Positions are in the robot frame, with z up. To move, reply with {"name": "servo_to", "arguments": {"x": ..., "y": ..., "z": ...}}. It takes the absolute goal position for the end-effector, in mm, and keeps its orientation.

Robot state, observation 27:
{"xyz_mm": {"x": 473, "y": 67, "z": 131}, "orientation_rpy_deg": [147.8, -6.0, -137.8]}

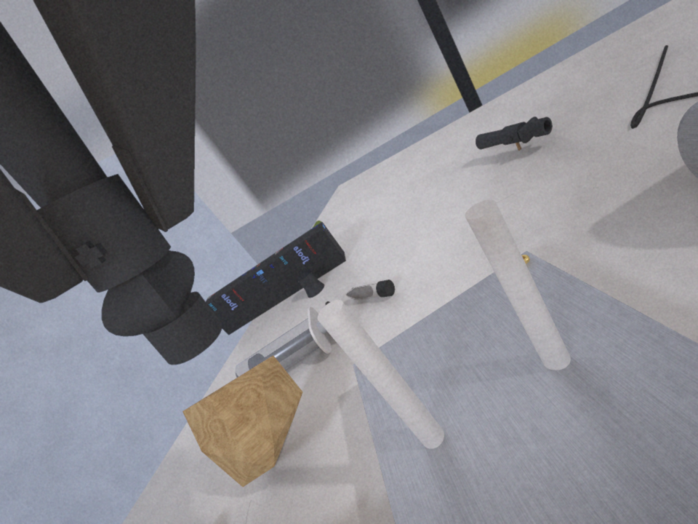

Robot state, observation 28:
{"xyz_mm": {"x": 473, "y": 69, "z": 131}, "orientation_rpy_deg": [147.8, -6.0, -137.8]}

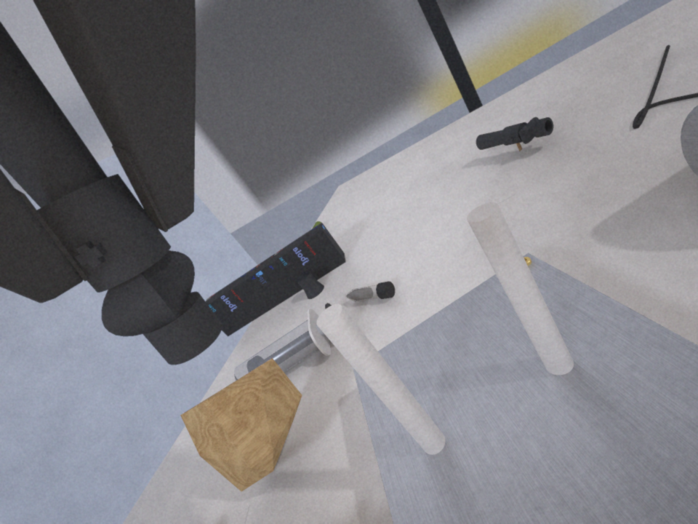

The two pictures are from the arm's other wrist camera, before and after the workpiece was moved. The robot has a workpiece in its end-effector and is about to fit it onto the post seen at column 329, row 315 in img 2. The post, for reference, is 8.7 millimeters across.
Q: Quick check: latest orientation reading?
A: [147.8, -6.0, -137.8]
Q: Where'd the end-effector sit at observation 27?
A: {"x": 473, "y": 67, "z": 131}
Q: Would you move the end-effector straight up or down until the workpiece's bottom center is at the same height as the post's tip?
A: {"name": "servo_to", "arguments": {"x": 473, "y": 69, "z": 111}}
